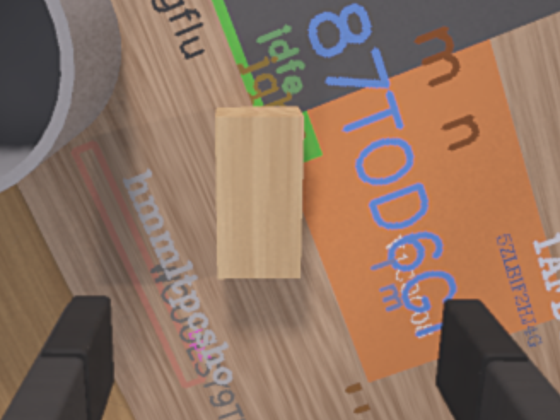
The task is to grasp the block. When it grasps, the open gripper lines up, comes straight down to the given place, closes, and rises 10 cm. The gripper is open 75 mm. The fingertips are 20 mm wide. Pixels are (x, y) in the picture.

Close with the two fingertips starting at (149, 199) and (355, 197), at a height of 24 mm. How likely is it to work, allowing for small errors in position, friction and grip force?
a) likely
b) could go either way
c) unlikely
b
